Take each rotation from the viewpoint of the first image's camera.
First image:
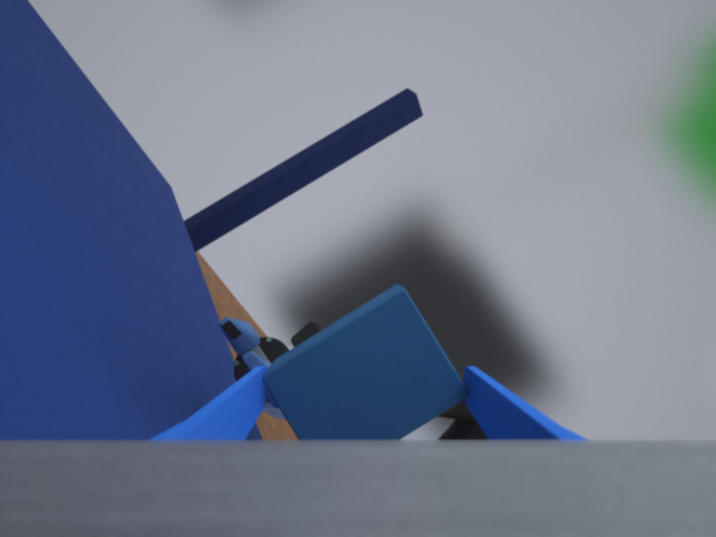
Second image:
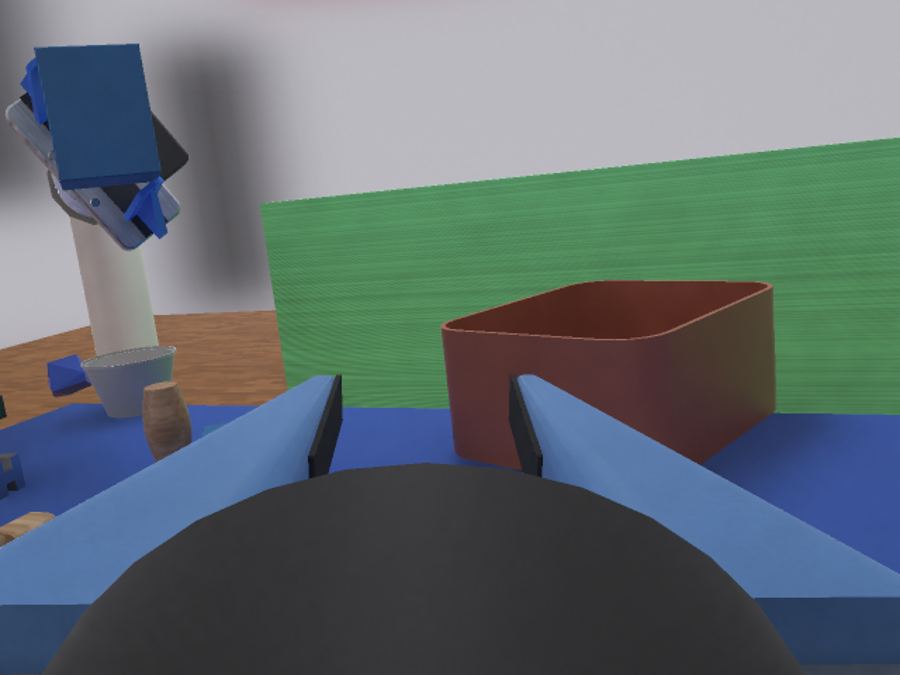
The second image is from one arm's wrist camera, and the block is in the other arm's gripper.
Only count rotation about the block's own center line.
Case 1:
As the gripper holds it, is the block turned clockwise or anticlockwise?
anticlockwise
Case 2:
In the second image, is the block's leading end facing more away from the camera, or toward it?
toward
